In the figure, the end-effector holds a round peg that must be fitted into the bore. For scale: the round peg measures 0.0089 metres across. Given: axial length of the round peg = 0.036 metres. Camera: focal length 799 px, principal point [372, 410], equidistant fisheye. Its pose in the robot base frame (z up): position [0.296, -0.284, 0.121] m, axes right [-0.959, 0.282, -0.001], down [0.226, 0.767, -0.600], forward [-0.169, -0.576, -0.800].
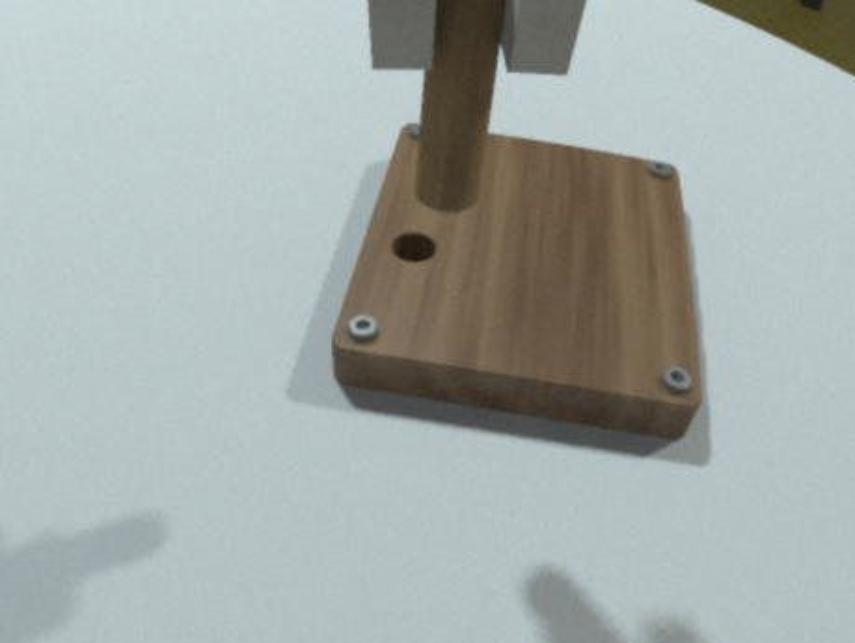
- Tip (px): [445, 199]
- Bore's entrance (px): [413, 246]
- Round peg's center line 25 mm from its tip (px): [464, 32]
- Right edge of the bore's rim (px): [436, 248]
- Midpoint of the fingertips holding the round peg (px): [464, 42]
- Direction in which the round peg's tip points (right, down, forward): [-0.04, 0.65, 0.76]
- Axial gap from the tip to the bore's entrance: 42 mm
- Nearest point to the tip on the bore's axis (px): [421, 69]
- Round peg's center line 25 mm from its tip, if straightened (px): [457, 38]
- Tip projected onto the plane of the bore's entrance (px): [429, 388]

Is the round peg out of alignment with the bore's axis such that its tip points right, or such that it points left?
Left

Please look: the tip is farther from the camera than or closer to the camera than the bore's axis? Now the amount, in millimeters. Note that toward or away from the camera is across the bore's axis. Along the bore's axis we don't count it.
Closer, 37 mm

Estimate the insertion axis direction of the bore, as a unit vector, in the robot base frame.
[0.00, 0.00, -1.00]

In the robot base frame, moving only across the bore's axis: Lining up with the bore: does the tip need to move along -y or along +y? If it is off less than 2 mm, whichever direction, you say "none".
-y

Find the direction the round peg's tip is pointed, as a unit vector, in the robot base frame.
[0.06, 0.05, -1.00]

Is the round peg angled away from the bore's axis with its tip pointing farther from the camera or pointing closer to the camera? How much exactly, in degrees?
Closer, 4 deg

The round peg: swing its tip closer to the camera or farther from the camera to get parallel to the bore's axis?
Farther
